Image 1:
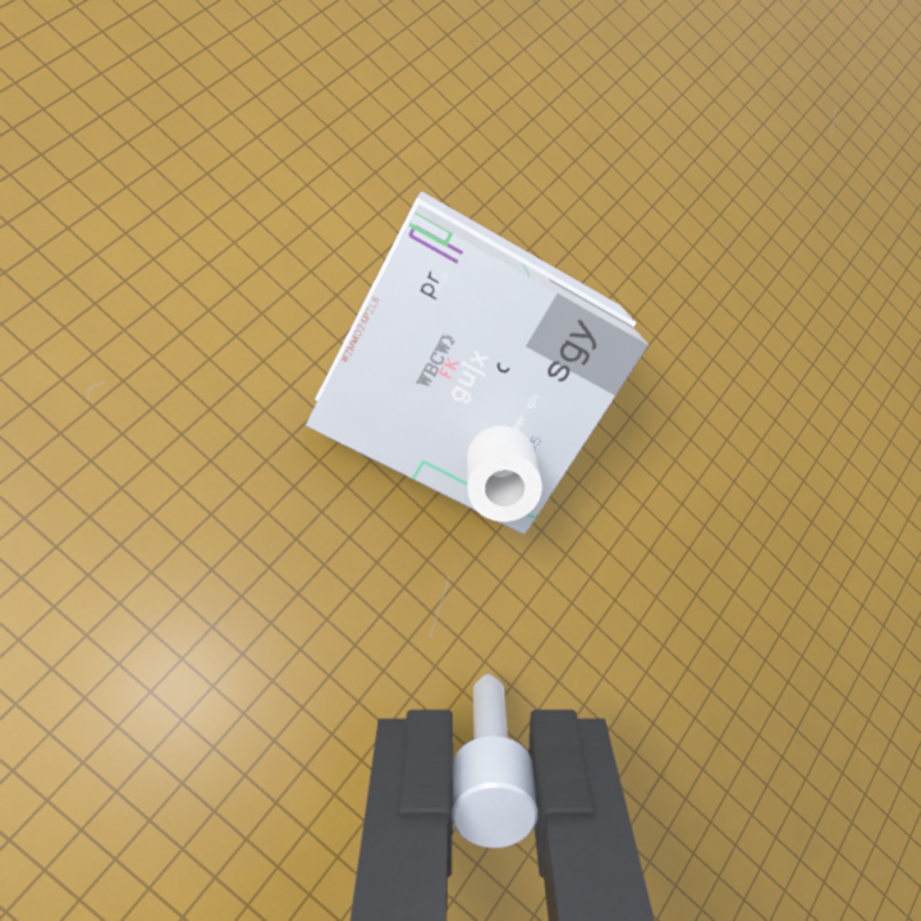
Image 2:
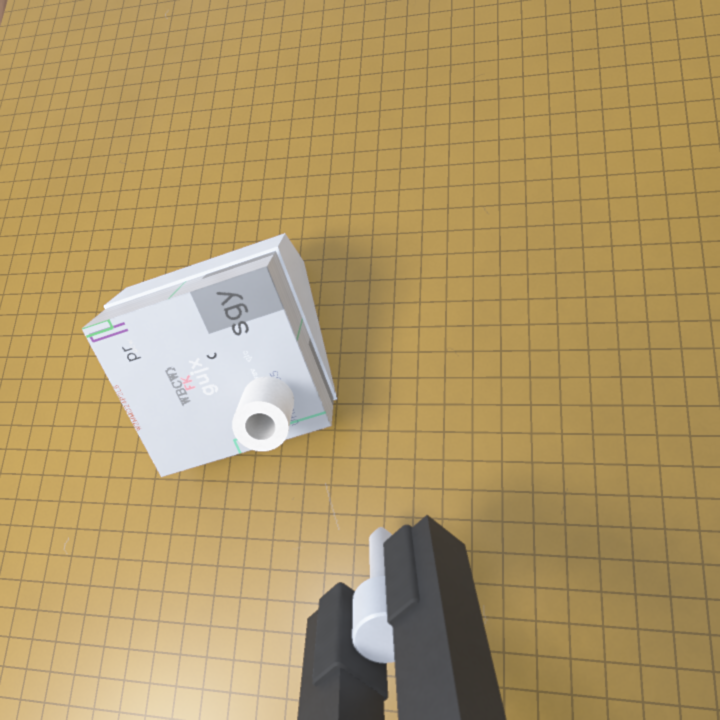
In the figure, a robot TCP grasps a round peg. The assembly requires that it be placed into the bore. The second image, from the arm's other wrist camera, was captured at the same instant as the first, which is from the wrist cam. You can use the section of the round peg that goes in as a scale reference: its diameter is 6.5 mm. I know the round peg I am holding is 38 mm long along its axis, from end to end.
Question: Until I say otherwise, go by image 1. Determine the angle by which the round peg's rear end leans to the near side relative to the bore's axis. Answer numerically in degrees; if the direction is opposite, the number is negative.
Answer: 0
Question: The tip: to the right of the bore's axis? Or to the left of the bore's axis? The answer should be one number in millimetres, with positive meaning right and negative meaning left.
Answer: -6
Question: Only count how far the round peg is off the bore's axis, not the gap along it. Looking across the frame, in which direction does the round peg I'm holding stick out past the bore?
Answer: To the left.
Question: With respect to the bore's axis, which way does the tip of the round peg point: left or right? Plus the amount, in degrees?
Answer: 0°
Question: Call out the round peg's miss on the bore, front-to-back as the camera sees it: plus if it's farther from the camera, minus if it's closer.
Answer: +44 mm
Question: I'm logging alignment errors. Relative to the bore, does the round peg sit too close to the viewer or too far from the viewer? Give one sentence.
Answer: It sits too far from the viewer.
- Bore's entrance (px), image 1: [504, 488]
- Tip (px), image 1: [487, 678]
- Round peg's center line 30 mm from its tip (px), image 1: [493, 784]
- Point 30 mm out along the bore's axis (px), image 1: [514, 566]
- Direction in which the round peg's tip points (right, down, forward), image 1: [0.00, -0.38, 0.92]
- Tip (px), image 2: [380, 530]
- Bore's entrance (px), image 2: [260, 426]
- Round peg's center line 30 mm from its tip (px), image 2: [384, 613]
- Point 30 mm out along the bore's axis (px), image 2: [239, 495]
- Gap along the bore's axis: 0 mm
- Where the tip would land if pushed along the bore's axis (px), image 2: [380, 530]
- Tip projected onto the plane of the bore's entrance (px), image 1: [487, 678]
